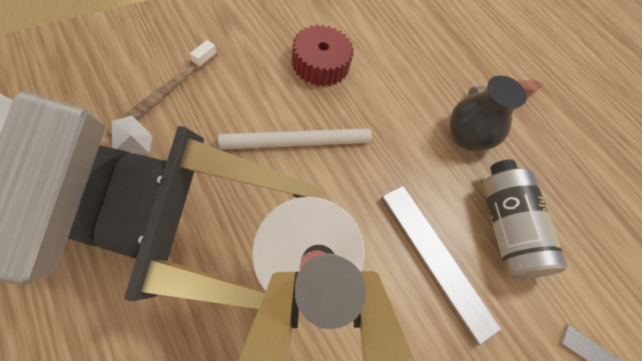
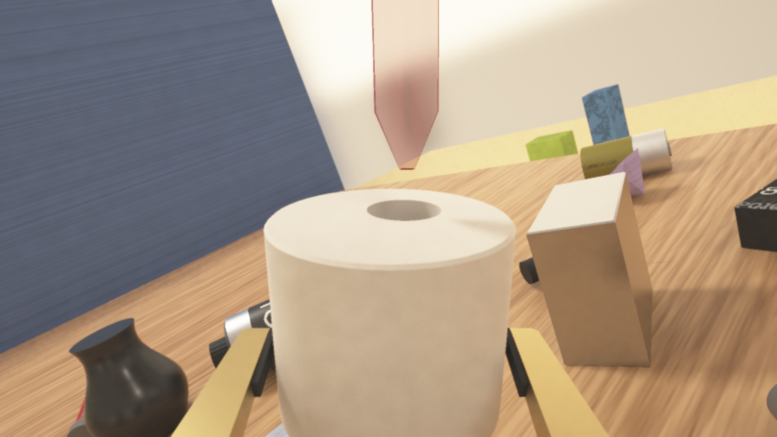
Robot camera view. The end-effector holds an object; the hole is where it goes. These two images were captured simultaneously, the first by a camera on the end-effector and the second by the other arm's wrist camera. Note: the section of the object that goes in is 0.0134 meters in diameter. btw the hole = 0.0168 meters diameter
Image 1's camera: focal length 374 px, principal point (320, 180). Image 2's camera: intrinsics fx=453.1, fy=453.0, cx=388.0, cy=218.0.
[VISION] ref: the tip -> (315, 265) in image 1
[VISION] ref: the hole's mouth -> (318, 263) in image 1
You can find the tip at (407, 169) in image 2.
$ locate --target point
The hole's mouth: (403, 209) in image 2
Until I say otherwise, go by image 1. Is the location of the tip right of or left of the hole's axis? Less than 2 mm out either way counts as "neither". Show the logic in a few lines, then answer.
Tip at (315, 265), hole at (318, 263)
Gap along the axis ≈ 9.5 mm
Pushed straight in, it lands at (315, 263)
Its miss has a component of 3.3 px left
Scale that way ≈ 2.19 px/mm
Offset = 3.3 / 2.19 = 1.5 mm
Answer: neither
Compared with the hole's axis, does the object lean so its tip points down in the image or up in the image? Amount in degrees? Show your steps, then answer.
Tip at (315, 265)
50 mm back along its center line: (322, 277)
If it were straight, that would be at (311, 278)
The difference has a component of 0.9 px up in the image
At about 3.43 px/mm, that's 0.9 / 3.43 = 0.3 mm
Its back end leans asin(0.3 / 50) = 0° that way
Answer: 0 deg
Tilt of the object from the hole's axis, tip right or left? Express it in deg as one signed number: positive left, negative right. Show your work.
Tip at (315, 265)
50 mm back along its center line: (322, 277)
If it were straight, that would be at (311, 278)
The difference has a component of 11.4 px right
At about 3.34 px/mm, that's 11.4 / 3.34 = 3.4 mm
Its back end leans asin(3.4 / 50) = 4° that way, so its tip points left
Answer: 4
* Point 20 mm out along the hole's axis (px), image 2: (404, 118)
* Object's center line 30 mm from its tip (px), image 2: (405, 18)
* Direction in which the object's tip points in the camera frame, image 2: [0.02, 0.97, 0.24]
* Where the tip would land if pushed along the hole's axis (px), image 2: (406, 211)
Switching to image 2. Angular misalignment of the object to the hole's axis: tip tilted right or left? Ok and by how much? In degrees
Right, 1 deg
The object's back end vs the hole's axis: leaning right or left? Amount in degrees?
Left, 1 deg
